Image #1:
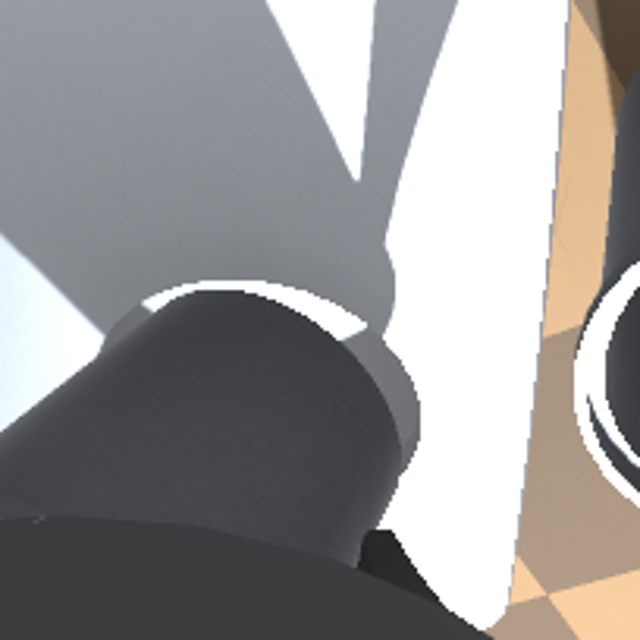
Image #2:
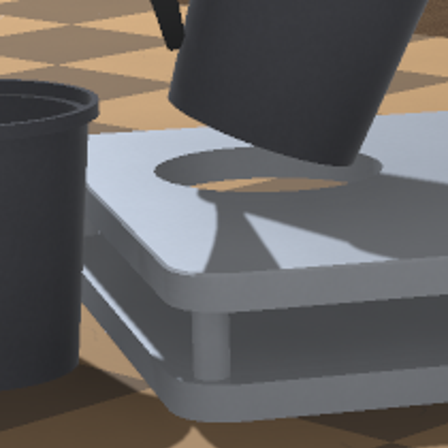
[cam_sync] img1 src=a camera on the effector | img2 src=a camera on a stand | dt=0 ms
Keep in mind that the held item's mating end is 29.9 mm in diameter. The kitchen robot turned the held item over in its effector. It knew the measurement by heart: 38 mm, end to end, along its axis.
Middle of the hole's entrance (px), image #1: [255, 411]
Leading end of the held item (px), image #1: [264, 418]
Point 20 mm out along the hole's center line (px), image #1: [220, 557]
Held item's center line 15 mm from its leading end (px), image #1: [184, 513]
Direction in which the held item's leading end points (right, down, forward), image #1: [0.53, -0.64, 0.55]
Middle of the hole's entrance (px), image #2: [268, 167]
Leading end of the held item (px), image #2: [261, 129]
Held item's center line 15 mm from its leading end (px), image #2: [293, 34]
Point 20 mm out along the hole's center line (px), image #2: [265, 37]
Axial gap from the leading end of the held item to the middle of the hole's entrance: 7.3 mm
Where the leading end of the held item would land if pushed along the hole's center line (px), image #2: [262, 177]
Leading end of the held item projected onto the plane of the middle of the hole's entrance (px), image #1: [275, 368]

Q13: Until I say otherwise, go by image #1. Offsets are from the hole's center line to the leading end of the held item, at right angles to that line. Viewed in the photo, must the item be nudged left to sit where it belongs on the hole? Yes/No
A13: Yes

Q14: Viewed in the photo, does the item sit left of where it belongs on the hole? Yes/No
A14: No

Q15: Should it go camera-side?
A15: No.

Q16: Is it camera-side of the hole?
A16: Yes.

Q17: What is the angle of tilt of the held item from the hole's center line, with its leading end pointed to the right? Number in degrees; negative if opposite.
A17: +20

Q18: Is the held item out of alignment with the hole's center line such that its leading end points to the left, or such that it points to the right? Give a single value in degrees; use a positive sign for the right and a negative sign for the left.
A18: +20
